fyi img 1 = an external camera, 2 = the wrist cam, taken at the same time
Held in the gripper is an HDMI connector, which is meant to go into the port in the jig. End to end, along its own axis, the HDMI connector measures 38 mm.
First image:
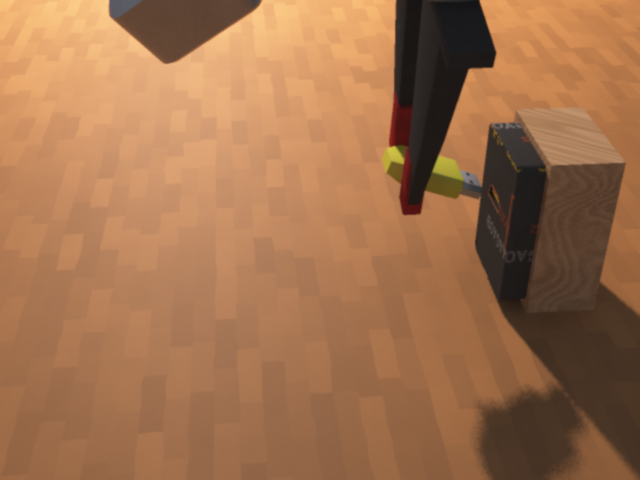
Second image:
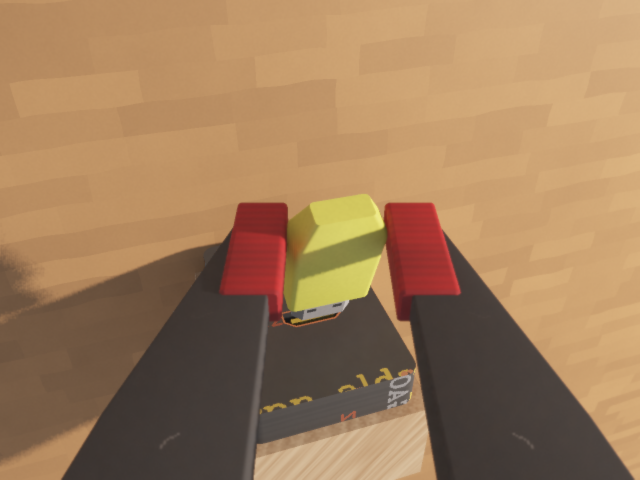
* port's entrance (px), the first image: (494, 197)
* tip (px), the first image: (477, 185)
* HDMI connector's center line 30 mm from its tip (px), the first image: (406, 165)
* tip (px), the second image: (319, 308)
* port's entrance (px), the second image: (312, 314)
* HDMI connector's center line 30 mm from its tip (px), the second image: (336, 235)
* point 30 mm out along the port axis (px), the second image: (312, 217)
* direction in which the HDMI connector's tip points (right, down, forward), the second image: [-0.11, 0.57, 0.82]
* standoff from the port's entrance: 7.6 mm
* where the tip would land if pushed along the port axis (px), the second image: (319, 330)
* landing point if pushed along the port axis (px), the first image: (496, 184)
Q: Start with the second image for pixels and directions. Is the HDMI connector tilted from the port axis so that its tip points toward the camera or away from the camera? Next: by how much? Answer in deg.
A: away, 18°
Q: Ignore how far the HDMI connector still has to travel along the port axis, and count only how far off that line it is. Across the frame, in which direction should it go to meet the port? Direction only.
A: left
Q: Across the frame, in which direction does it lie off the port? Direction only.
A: right
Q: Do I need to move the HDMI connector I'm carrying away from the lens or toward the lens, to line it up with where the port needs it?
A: I need to move it away from the lens.
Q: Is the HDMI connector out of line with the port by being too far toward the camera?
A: Yes
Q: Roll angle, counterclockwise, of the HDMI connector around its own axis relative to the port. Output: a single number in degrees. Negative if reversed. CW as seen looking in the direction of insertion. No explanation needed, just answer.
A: 0
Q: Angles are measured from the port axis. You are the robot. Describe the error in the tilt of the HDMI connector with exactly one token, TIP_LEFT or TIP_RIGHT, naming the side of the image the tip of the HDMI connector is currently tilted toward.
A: TIP_LEFT
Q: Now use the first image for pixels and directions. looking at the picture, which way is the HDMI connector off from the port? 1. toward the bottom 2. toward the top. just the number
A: 2
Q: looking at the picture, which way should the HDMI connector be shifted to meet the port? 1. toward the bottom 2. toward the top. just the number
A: 1
